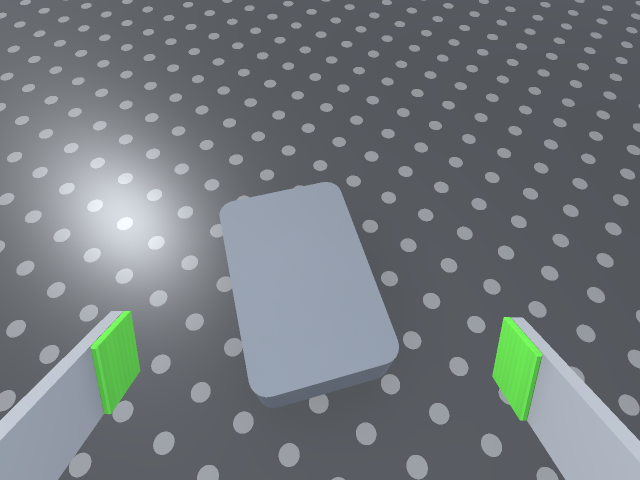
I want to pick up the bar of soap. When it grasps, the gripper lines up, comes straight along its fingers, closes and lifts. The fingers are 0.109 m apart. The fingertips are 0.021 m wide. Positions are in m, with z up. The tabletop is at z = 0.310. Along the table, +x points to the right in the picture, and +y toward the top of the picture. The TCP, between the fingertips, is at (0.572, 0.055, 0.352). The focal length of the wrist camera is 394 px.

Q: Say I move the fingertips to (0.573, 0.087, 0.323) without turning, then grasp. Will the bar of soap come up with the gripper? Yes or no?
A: Yes
